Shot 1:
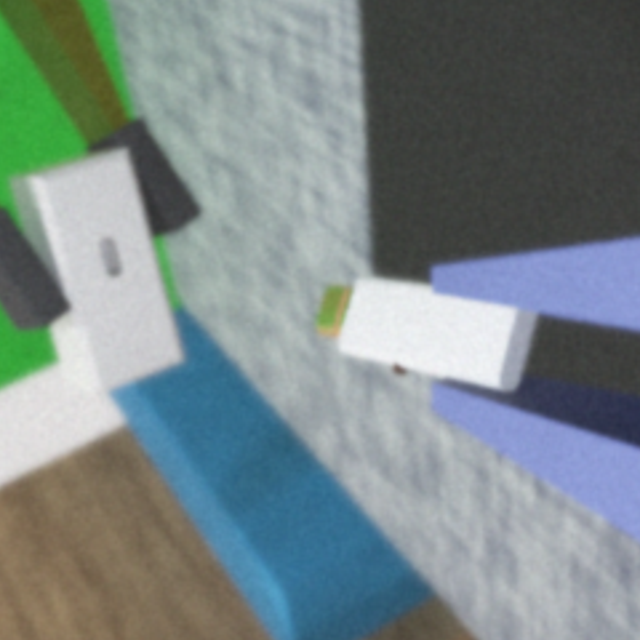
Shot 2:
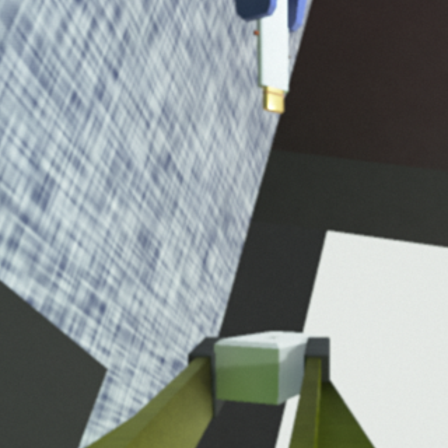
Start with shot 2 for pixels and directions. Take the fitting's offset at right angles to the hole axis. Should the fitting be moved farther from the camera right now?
No

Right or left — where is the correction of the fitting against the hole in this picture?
Right

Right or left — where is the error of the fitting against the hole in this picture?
Left

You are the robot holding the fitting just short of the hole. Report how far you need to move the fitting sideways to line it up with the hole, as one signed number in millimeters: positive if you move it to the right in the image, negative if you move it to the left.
+0.8 mm

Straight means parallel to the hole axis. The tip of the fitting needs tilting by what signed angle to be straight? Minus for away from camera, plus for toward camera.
-2°

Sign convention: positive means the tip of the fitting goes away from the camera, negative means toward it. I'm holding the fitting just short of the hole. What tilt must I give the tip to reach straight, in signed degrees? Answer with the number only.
2

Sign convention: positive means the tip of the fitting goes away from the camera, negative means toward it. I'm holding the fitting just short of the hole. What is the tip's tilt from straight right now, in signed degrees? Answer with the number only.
-2

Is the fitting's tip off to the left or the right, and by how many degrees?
The right, 2°

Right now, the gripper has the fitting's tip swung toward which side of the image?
Right

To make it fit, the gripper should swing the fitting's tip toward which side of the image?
Left
